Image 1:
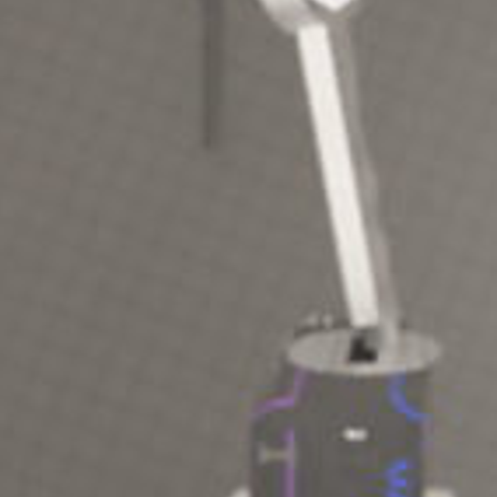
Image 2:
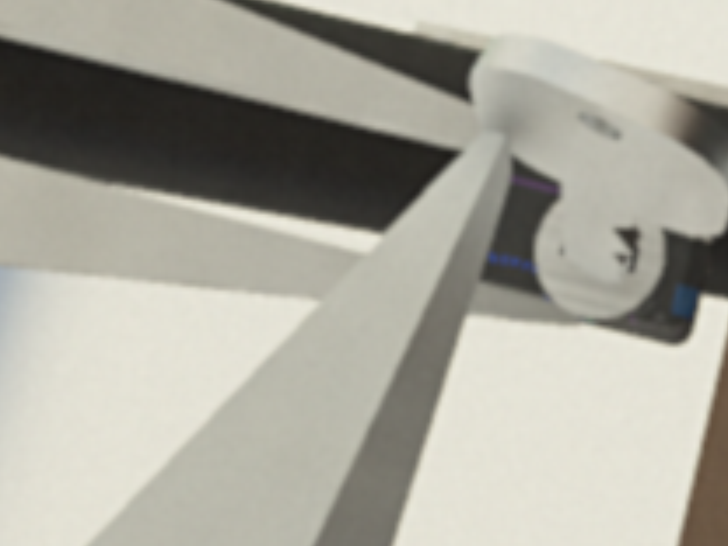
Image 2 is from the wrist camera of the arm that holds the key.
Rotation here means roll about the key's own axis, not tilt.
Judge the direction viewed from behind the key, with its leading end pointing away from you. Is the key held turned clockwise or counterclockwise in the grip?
clockwise
